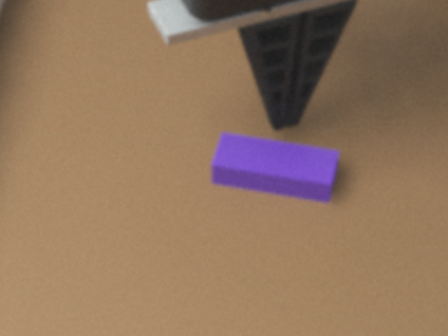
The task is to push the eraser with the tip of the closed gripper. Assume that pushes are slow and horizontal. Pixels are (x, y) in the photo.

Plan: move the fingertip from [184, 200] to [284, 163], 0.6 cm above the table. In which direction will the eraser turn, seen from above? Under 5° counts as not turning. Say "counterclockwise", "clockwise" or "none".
clockwise
